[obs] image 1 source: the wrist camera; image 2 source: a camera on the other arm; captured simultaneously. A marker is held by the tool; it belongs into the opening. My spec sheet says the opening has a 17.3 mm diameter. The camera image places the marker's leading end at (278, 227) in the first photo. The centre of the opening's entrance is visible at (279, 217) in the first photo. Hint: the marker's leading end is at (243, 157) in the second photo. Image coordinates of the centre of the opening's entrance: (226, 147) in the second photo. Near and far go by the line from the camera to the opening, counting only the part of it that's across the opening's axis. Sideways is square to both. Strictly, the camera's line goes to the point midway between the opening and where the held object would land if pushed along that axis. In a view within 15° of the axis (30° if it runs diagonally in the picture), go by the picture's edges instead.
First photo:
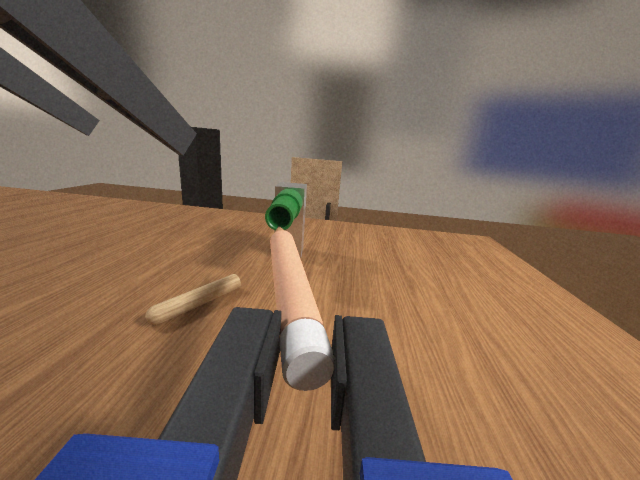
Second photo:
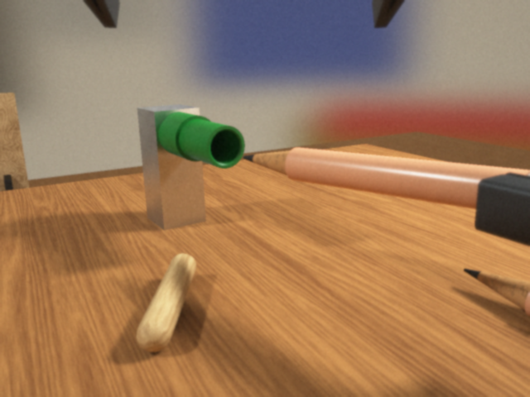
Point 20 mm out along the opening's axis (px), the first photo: (274, 224)
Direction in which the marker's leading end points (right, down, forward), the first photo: [-0.19, -0.31, 0.93]
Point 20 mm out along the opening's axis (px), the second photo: (245, 153)
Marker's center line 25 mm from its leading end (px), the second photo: (281, 162)
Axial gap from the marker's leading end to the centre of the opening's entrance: 14 mm
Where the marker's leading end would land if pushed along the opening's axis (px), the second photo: (230, 153)
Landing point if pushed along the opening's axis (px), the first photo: (281, 222)
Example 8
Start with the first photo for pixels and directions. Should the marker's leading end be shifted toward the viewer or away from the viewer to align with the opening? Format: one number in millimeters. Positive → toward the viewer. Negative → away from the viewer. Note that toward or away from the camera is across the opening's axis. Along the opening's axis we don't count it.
2
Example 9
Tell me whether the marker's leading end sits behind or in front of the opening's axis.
Behind
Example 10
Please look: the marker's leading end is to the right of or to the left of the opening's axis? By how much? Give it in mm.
4 mm right
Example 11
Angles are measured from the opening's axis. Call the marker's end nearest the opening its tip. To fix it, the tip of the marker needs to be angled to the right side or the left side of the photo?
It needs to be angled to the right side.
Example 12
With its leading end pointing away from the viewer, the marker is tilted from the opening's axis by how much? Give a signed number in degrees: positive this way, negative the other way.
8.0
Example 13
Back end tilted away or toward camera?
toward
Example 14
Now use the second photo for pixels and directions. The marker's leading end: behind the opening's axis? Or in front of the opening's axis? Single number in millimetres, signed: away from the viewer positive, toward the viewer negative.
3
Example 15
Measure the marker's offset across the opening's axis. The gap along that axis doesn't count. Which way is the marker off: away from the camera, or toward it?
away
